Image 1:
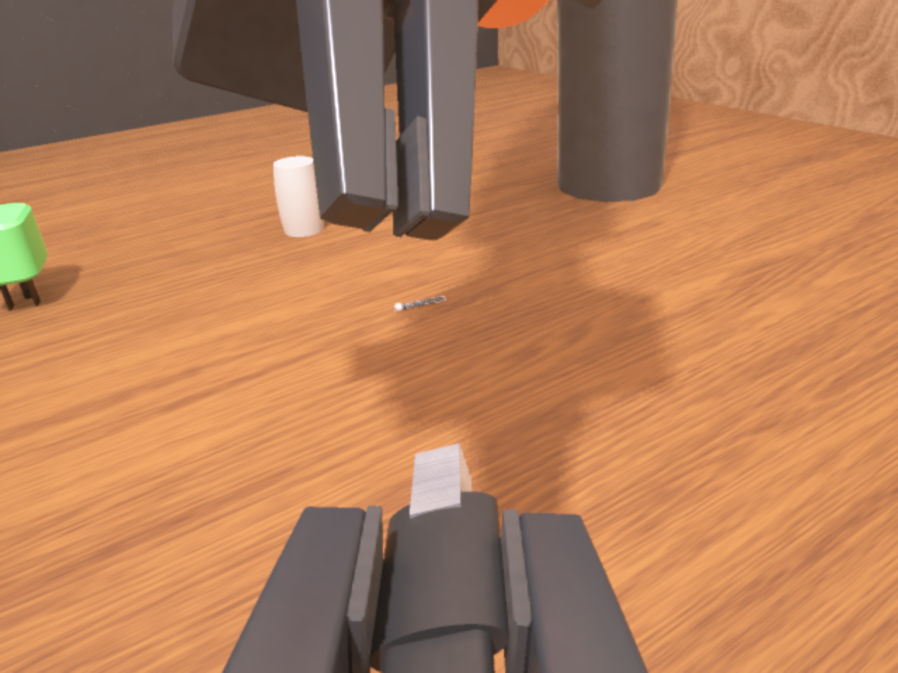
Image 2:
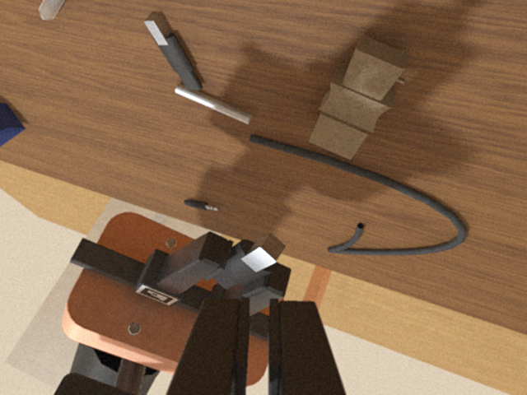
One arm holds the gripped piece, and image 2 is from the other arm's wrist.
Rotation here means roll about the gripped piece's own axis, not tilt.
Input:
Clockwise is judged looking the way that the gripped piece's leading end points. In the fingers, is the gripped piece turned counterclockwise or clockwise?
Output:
counterclockwise
